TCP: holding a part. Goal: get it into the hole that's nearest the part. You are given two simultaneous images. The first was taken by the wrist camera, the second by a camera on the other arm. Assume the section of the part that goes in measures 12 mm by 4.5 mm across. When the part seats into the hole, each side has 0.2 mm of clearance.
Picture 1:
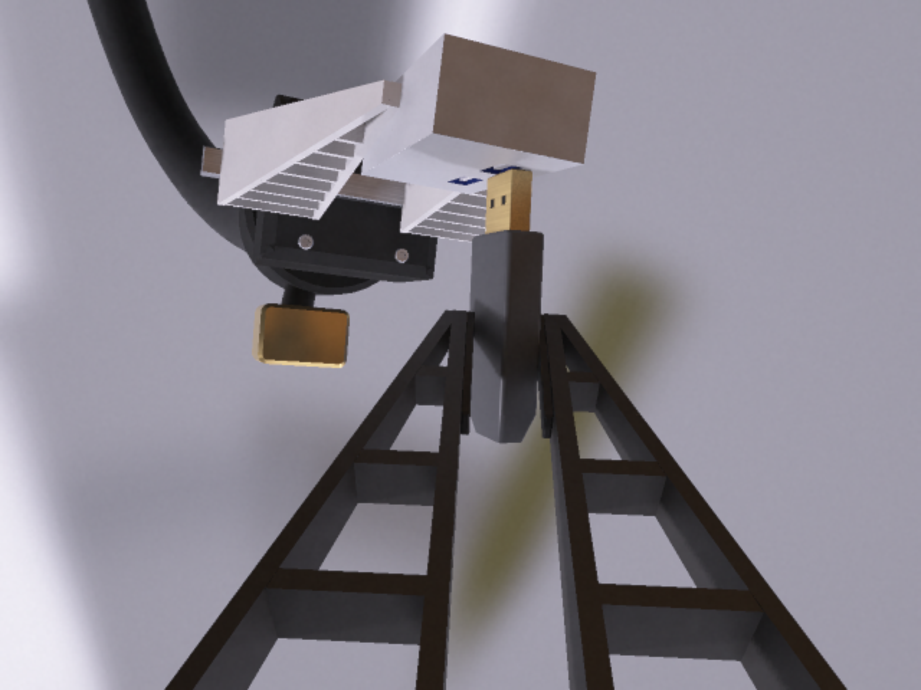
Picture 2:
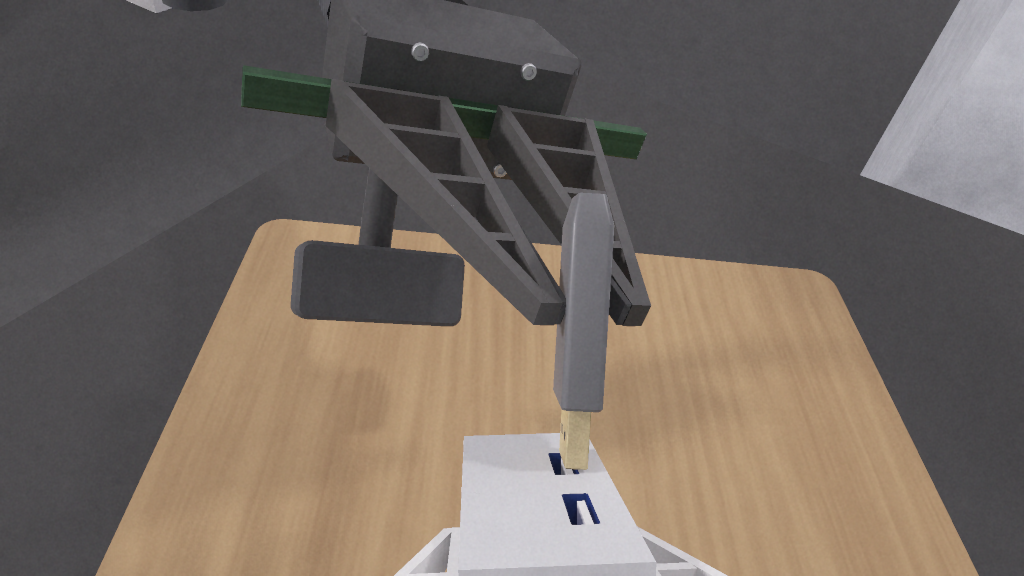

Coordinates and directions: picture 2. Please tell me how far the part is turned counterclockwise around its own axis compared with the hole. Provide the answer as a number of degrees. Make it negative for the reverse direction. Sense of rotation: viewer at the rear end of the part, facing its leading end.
-2.1
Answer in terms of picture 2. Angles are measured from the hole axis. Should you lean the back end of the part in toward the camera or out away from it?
toward
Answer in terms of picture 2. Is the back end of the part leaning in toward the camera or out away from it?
away
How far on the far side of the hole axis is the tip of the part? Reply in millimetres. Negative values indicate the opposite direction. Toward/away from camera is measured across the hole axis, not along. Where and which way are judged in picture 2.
0
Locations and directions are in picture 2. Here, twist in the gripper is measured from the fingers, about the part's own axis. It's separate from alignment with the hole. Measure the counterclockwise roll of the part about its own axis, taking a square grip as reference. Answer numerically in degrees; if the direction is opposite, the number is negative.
-23.0
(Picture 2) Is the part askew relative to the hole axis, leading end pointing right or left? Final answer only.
left
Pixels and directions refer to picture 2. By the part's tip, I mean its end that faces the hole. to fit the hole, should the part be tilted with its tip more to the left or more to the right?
right
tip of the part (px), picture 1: [509, 174]
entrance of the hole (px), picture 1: [500, 169]
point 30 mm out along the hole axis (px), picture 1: [481, 318]
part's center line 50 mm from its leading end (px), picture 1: [498, 421]
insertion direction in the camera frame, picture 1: [0.12, -0.99, -0.07]
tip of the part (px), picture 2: [572, 460]
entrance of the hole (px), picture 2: [563, 463]
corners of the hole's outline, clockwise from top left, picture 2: [547, 453], [570, 452], [579, 474], [554, 475]
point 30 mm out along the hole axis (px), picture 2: [561, 316]
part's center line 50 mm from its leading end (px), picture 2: [587, 212]
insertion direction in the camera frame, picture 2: [0.02, 1.00, 0.09]
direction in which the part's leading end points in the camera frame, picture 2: [-0.06, 1.00, 0.04]
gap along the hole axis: 1 mm
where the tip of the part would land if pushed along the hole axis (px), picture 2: [572, 463]
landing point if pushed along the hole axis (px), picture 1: [509, 171]
